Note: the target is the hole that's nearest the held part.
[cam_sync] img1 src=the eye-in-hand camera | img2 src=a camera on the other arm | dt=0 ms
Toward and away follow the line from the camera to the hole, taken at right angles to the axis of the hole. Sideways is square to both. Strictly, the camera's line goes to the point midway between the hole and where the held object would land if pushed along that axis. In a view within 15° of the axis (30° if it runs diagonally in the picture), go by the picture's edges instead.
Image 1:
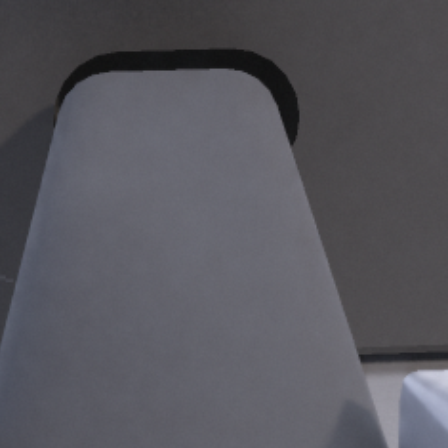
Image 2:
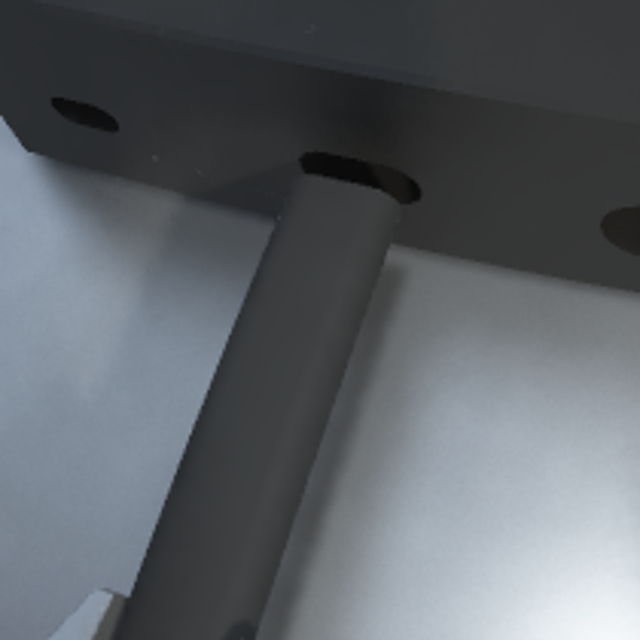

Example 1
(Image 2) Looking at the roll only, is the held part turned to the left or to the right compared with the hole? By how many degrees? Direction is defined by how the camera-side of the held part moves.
0°
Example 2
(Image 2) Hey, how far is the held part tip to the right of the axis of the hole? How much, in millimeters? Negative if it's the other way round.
-0.9
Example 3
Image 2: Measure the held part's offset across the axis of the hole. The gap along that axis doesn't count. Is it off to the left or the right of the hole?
left
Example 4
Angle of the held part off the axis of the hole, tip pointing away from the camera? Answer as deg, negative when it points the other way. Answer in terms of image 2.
0
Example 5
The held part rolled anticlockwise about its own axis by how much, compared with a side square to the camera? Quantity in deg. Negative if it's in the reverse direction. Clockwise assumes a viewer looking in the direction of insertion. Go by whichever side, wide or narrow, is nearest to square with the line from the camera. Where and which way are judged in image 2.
22
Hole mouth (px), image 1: (176, 119)
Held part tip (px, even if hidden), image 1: (168, 124)
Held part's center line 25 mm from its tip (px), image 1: (171, 192)
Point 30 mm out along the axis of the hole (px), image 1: (181, 200)
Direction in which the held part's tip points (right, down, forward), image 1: [-0.04, -0.41, 0.91]
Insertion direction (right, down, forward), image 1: [-0.04, -0.41, 0.91]
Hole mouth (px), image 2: (359, 178)
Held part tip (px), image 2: (348, 193)
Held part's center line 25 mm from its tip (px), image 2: (303, 310)
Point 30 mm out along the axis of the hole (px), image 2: (306, 317)
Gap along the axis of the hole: 4.0 mm
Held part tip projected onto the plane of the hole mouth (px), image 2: (355, 176)
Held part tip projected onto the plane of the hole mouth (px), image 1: (168, 115)
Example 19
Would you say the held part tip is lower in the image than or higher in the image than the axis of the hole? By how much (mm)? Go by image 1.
0.4 mm higher
